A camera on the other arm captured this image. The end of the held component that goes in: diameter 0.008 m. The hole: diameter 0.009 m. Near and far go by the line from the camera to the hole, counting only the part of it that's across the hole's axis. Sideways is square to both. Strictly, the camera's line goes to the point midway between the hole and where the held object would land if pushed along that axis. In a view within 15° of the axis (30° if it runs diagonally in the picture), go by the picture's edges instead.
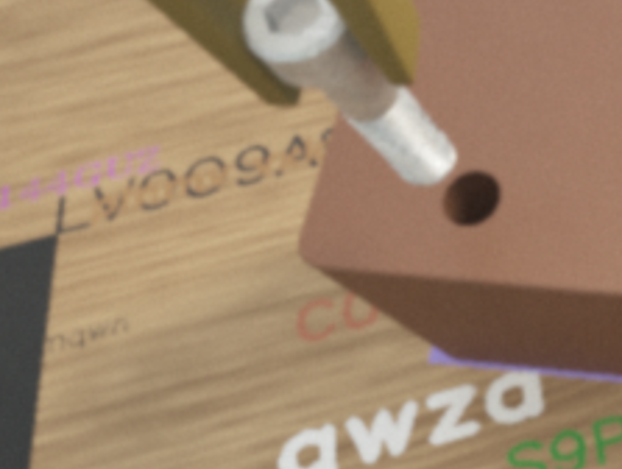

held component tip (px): [427, 161]
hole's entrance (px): [471, 198]
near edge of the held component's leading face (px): [445, 177]
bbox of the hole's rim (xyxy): [442, 170, 500, 226]
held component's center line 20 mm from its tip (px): [366, 92]
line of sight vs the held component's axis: 34.0°
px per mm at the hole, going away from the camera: 5.8
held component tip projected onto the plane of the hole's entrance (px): [462, 193]
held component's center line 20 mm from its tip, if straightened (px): [356, 94]

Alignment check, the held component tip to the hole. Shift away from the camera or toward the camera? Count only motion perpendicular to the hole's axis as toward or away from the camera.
toward

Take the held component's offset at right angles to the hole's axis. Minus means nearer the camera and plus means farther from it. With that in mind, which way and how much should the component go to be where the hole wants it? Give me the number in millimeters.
-1.7 mm

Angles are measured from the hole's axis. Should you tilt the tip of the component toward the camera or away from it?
toward
